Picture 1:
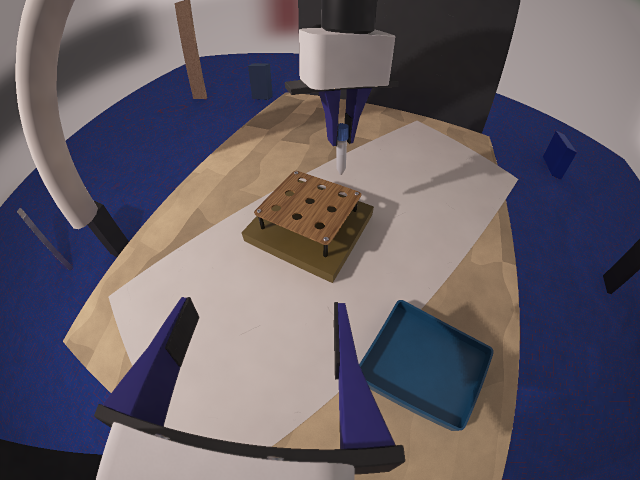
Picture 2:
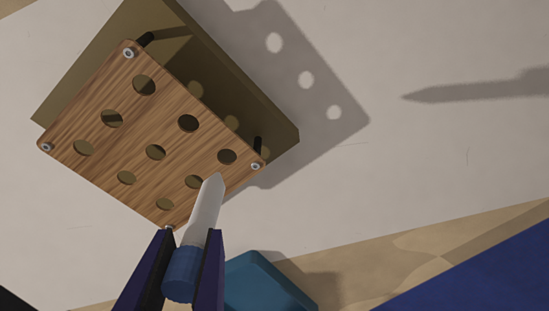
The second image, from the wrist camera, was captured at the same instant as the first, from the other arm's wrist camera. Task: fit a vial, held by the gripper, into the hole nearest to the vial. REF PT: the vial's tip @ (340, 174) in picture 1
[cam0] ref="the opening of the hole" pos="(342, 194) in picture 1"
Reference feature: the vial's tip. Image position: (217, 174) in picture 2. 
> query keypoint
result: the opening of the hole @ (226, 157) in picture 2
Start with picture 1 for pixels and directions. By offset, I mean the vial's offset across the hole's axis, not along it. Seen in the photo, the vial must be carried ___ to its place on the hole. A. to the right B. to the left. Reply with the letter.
A
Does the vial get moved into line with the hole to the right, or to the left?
right
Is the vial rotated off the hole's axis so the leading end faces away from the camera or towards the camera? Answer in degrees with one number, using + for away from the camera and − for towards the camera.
1
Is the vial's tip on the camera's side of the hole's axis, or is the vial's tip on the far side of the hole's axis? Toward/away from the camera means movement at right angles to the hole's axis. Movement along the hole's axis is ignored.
Far side
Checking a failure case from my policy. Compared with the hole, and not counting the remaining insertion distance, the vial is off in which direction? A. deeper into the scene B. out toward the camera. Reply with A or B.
A
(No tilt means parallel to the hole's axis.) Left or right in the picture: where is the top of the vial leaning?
Left
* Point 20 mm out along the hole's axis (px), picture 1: (343, 181)
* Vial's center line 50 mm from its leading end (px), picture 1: (341, 136)
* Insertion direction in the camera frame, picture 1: [-0.02, 0.62, 0.78]
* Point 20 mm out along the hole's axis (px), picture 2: (221, 179)
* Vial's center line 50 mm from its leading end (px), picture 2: (190, 260)
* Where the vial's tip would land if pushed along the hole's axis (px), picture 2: (224, 146)
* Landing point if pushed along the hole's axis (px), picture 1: (339, 190)
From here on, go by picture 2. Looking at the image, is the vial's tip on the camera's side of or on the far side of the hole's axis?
Camera's side
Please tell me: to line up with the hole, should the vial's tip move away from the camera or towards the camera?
Away
